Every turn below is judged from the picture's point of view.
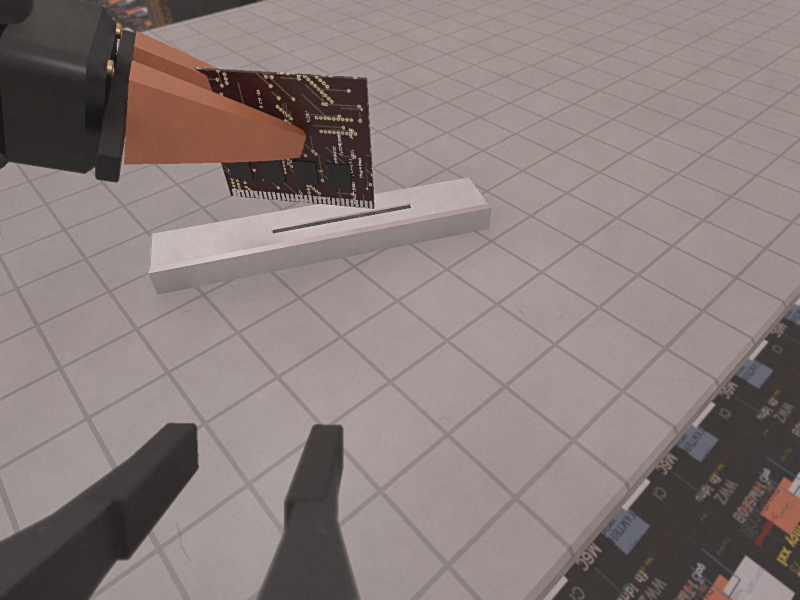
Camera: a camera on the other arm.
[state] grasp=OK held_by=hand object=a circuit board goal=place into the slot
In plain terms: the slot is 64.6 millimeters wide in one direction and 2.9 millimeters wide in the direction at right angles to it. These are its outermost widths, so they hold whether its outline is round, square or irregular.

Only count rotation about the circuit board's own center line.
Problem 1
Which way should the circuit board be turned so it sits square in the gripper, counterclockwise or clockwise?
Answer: counterclockwise
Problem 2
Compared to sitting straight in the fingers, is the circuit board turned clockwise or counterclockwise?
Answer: clockwise
